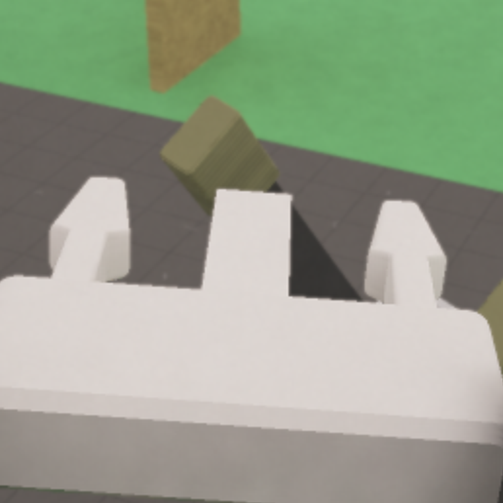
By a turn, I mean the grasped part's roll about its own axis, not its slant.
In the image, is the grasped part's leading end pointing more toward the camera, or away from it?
away

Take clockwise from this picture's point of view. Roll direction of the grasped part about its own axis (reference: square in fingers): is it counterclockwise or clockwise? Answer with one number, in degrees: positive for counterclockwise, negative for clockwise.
-4.5

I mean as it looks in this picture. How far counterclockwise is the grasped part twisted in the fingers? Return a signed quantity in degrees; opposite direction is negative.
-4.5

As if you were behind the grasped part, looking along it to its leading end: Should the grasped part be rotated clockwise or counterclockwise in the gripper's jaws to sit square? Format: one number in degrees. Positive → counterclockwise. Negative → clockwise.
+4.5
